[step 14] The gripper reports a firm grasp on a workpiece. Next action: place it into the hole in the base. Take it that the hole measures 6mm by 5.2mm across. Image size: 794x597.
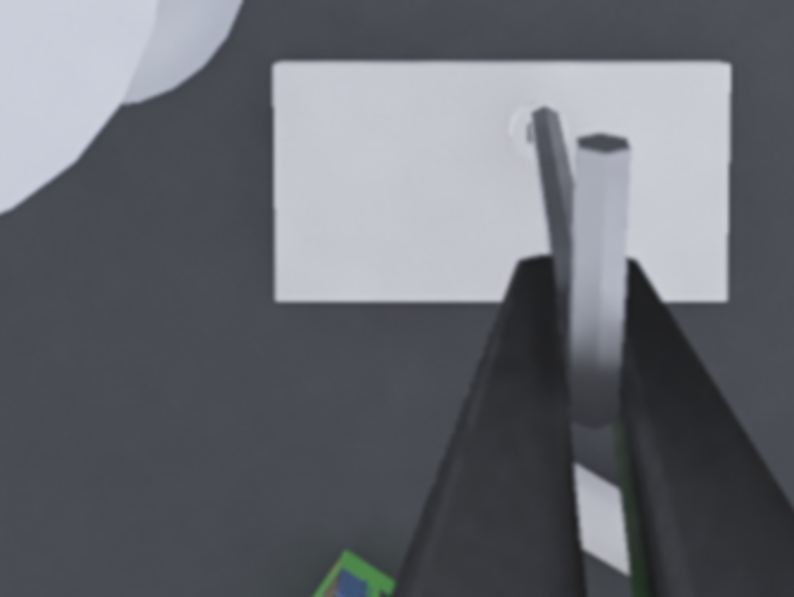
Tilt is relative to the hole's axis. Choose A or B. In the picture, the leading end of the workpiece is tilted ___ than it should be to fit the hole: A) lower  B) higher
B

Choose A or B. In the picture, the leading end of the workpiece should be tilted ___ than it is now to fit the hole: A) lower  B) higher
A

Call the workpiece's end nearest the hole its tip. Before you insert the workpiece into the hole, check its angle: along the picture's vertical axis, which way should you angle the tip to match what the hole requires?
Down

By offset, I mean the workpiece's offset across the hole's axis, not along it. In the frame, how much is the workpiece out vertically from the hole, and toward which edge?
4 mm, toward the top edge

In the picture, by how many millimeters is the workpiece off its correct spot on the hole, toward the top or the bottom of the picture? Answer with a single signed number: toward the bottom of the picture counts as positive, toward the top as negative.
-4 mm
